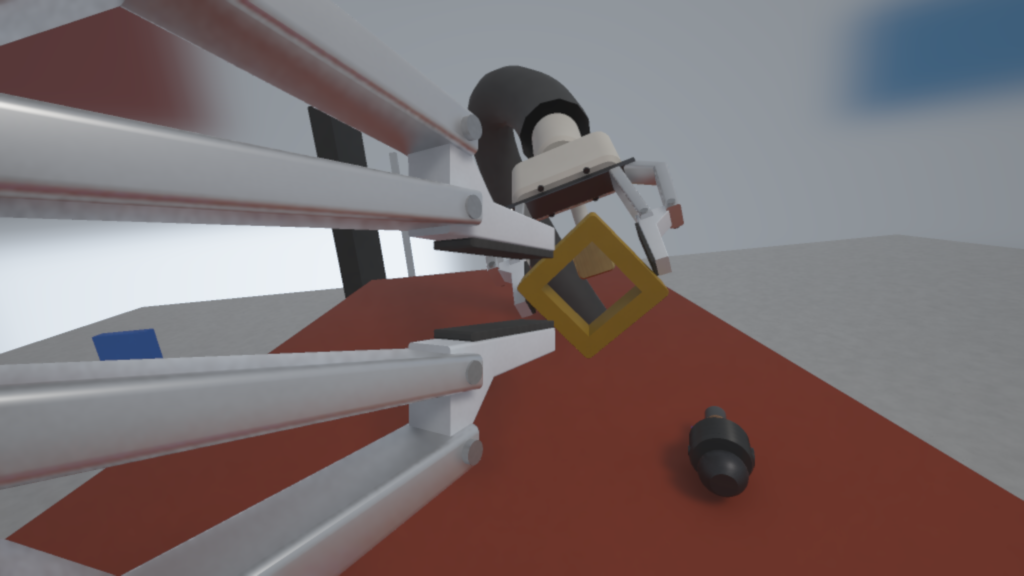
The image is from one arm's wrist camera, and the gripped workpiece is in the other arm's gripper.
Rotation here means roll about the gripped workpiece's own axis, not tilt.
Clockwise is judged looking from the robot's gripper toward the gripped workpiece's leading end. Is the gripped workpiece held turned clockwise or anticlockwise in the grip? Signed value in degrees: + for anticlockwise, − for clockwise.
-25
